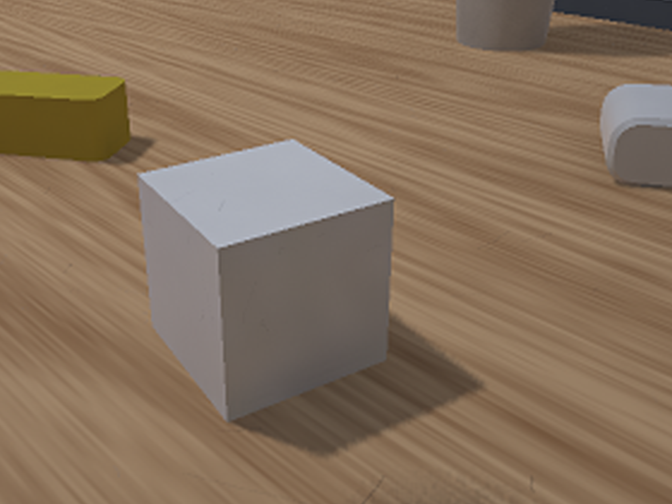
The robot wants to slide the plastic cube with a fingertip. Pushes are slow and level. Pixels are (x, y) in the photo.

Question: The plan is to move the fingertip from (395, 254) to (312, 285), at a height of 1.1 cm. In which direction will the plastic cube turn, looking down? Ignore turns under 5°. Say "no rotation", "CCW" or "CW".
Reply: no rotation
